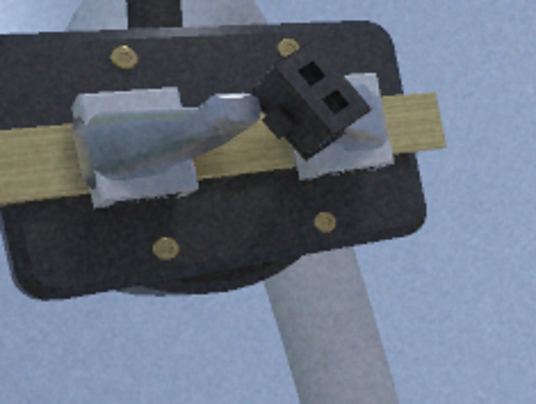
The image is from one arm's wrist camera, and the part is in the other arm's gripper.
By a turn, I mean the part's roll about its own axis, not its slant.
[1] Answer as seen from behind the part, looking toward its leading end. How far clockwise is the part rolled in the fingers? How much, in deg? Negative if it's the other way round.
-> +28.4

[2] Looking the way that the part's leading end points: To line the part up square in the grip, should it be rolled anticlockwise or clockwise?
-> Anticlockwise
